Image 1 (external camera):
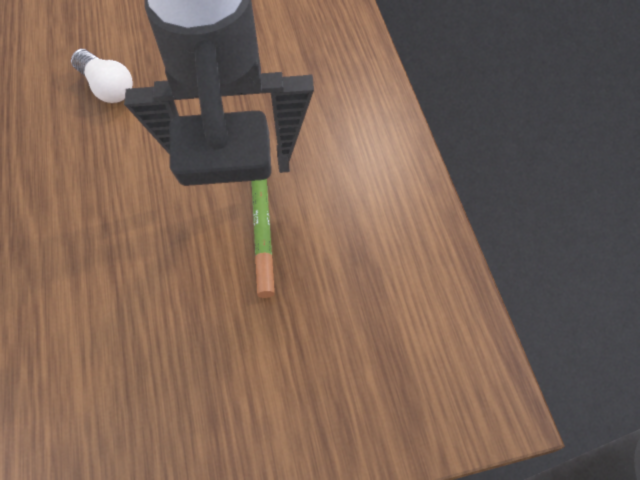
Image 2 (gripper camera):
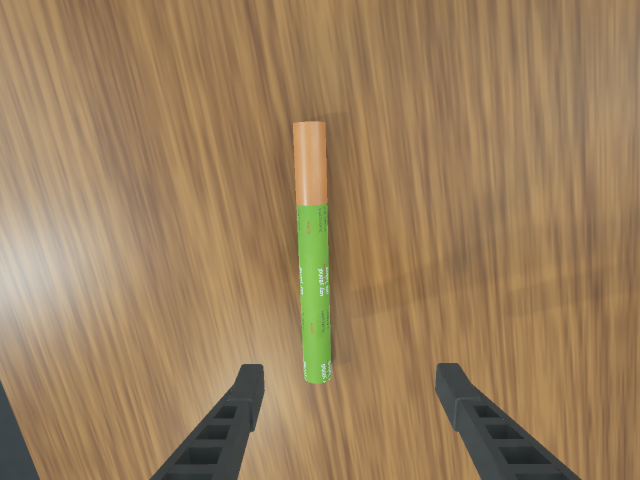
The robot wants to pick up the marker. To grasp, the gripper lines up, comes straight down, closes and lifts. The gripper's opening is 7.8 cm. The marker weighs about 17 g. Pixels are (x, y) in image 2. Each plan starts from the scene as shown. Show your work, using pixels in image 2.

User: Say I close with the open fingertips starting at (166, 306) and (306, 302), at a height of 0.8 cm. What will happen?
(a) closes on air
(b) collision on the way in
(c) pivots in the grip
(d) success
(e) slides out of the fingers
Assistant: Way in: a finger hits the marker at (315, 319).
Answer: b

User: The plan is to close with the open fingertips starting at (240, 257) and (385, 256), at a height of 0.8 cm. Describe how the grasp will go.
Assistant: Way in: clear.
The fingers overlap it by 0.8 cm from their tips.
Width at the pads: 1.5 cm
Once gripped, the pads press on it about 5° from head-on.
Weight: about 17 g
Center of mass: (313, 258), 0.1 cm horizontally from the middle of where it's gripped
The pads can hold that.
Answer: It's held firmly, and lifts cleanly.

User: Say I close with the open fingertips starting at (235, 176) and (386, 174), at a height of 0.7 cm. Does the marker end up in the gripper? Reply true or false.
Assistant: Way in: clear.
The fingers overlap it by 0.9 cm from their tips.
Width at the pads: 1.5 cm
Once gripped, the pads press on it head-on.
Weight: about 17 g
Center of mass: (313, 258), 4.4 cm horizontally from the middle of where it's gripped
The pads can hold that.
Answer: true

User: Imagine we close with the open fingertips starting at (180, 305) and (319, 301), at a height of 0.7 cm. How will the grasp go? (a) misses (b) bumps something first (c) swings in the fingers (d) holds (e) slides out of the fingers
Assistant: Way in: a finger hits the marker at (319, 296).
Answer: b

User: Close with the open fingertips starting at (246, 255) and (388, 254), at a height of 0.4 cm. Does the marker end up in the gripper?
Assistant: Way in: clear.
The fingers overlap it by 1.2 cm from their tips.
Width at the pads: 1.5 cm
Once gripped, the pads press on it head-on.
Weight: about 17 g
Center of mass: (313, 258), 0.1 cm horizontally from the middle of where it's gripped
The pads can hold that.
Answer: Yes

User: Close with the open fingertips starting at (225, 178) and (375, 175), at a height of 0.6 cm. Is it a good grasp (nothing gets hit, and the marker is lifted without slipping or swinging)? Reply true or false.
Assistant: Way in: clear.
The fingers overlap it by 1.0 cm from their tips.
Width at the pads: 1.6 cm
Once gripped, the pads press on it head-on.
Weight: about 17 g
Center of mass: (313, 258), 4.3 cm horizontally from the middle of where it's gripped
The pads can hold that.
Answer: true
